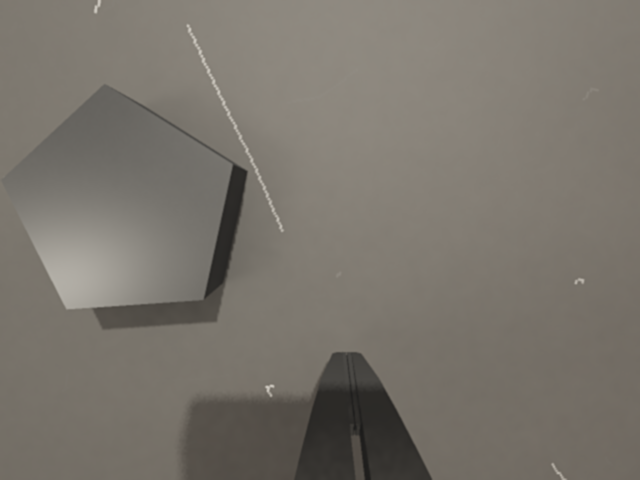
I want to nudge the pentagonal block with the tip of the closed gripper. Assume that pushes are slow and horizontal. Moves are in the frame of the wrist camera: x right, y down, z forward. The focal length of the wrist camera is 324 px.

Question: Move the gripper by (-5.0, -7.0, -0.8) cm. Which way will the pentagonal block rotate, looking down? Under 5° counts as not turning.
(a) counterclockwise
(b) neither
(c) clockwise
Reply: a

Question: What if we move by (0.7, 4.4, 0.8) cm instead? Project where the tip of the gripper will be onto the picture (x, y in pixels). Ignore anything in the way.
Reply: (364, 468)

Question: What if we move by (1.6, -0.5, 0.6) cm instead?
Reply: (389, 334)
